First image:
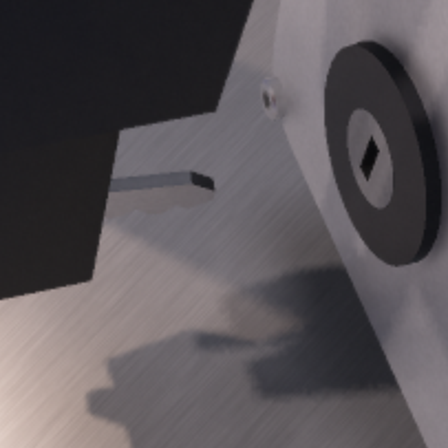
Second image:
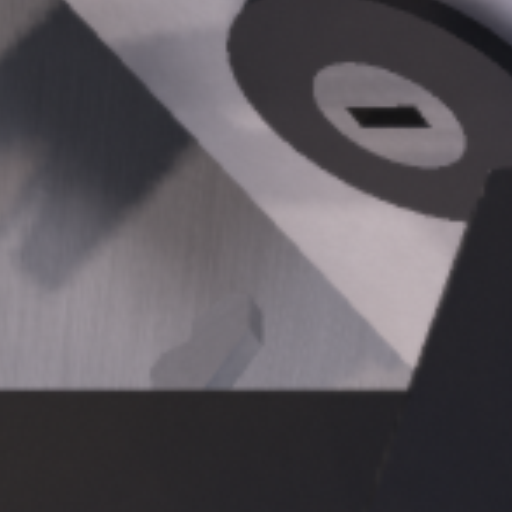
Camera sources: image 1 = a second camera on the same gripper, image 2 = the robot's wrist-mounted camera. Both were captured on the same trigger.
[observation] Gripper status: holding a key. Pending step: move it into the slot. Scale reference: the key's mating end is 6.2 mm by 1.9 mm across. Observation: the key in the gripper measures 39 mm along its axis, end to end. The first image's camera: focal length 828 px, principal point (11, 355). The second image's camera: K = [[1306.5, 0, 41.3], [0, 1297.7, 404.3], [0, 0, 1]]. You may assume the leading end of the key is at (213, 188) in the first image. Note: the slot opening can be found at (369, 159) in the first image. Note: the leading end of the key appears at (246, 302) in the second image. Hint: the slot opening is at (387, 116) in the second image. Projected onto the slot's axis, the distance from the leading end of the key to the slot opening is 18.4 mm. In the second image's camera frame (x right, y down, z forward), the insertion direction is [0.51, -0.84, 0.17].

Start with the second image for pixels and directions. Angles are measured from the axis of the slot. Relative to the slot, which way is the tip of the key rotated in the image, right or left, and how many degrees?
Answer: Right, 5 degrees

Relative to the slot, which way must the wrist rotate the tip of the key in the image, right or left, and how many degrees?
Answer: Left, 5 degrees
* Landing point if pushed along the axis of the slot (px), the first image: (361, 143)
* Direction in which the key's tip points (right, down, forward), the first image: [0.99, -0.09, -0.09]

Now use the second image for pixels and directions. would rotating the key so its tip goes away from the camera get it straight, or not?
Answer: no

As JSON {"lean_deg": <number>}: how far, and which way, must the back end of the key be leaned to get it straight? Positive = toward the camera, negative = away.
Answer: {"lean_deg": -10}

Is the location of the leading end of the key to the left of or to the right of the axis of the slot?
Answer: Left
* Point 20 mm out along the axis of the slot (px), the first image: (207, 208)
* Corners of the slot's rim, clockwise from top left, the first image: (371, 134), (380, 151), (367, 182), (360, 166)
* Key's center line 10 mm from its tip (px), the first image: (131, 197)

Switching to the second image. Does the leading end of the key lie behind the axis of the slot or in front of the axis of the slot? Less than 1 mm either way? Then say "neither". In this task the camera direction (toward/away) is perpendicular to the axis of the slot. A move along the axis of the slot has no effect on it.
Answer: In front

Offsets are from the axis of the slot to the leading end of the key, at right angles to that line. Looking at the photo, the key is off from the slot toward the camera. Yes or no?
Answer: Yes
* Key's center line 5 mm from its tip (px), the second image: (207, 354)
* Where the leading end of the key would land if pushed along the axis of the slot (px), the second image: (368, 95)
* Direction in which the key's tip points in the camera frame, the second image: [0.58, -0.74, 0.33]
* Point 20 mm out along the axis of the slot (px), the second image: (256, 340)
